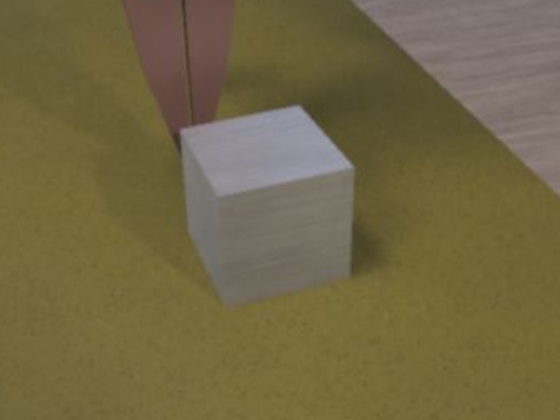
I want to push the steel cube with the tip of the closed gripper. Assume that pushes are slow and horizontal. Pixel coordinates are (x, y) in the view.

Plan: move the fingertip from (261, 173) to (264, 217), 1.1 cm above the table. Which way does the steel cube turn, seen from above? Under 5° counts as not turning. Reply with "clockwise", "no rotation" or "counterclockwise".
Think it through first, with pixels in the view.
In the view, it goes mostly down.
The center of mass is at (263, 202). Projected to the push's height, it's at (264, 234).
The push's line passes through the center of mass.
Pushing down, through the center of mass, slides it with almost no turn.
Answer: no rotation
